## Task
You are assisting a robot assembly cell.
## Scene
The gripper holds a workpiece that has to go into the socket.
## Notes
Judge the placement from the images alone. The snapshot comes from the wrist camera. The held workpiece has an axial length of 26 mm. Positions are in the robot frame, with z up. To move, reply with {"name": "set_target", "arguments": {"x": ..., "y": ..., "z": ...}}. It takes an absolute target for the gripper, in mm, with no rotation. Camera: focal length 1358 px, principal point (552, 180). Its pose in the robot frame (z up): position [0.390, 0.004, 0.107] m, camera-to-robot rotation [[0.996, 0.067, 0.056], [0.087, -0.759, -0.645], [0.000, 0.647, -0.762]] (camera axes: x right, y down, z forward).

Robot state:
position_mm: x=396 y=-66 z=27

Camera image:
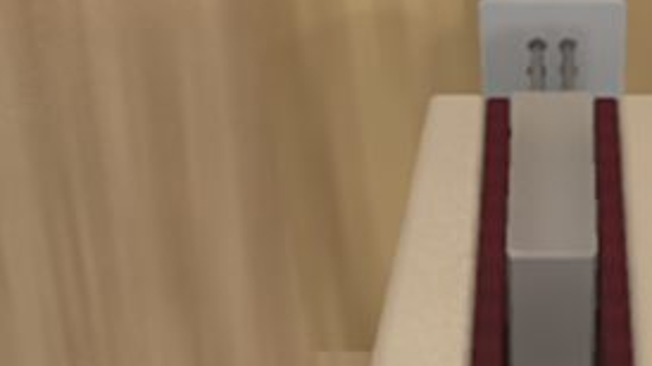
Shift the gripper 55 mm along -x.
{"name": "set_target", "arguments": {"x": 341, "y": -66, "z": 27}}
